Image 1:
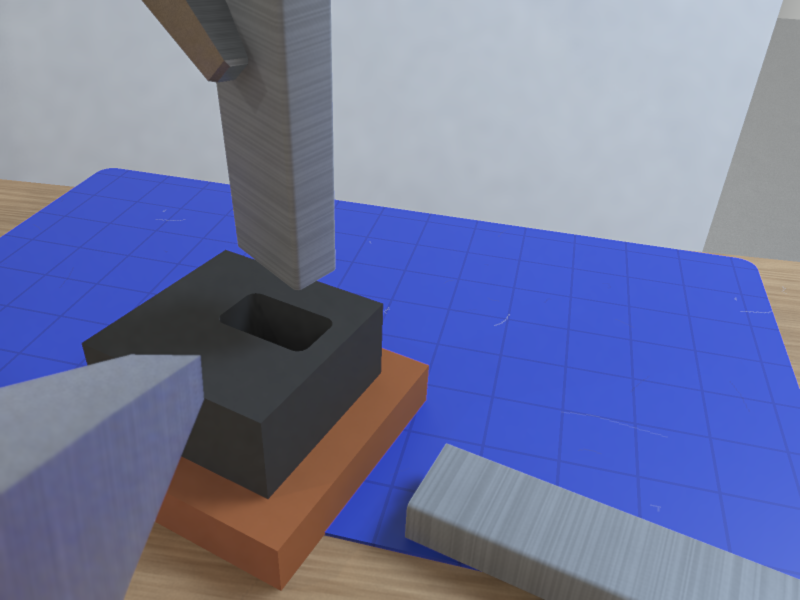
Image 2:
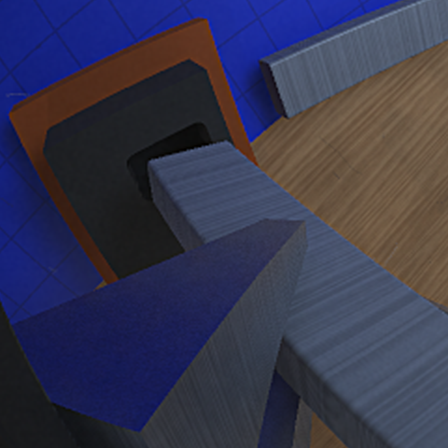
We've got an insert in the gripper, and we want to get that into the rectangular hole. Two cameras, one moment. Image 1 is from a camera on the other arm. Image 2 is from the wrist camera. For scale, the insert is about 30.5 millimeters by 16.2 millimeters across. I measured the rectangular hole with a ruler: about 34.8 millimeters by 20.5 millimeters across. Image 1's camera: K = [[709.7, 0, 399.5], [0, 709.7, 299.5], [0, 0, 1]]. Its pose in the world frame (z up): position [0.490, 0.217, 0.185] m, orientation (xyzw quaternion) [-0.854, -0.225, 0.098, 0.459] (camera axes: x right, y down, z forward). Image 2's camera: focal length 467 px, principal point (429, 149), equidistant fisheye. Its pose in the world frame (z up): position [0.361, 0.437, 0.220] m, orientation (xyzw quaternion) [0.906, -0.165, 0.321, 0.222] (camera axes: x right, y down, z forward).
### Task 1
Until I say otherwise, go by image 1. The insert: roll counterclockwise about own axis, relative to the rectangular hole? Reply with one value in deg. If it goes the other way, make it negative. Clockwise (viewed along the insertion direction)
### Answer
-16
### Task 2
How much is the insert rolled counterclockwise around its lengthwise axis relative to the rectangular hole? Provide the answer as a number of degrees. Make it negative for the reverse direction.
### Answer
-16
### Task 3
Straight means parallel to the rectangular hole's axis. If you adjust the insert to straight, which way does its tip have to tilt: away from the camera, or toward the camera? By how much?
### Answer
Toward the camera, 8 degrees
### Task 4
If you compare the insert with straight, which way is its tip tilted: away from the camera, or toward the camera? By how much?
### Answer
Away from the camera, 8 degrees
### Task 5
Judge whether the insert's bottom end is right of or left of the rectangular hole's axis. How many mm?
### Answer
Right, 4.5 mm
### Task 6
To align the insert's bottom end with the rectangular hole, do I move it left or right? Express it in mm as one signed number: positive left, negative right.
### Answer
4.5
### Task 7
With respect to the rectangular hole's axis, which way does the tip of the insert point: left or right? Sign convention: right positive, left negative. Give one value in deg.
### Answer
1
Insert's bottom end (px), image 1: (286, 256)
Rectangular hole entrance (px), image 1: (275, 320)
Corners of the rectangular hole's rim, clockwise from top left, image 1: (213, 320), (253, 290), (337, 321), (301, 354)
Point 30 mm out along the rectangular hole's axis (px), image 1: (270, 241)
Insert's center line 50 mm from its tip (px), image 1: (274, 109)
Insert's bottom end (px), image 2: (191, 172)
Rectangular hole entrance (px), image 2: (173, 161)
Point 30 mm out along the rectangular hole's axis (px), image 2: (191, 191)
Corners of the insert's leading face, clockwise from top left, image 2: (146, 161), (229, 139), (232, 181), (154, 205)
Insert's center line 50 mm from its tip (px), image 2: (260, 249)
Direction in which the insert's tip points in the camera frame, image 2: [-0.72, -0.36, 0.59]
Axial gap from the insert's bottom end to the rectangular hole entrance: 24.0 mm
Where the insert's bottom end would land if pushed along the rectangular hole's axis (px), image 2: (177, 150)
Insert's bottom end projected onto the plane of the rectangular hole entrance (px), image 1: (289, 318)
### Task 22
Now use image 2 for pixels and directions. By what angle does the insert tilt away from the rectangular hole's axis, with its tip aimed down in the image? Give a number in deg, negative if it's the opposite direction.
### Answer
-6
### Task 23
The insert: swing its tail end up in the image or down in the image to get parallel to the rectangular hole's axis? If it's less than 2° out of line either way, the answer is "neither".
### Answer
Up
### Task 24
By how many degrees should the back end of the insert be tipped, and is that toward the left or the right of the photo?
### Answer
6°, toward the left.
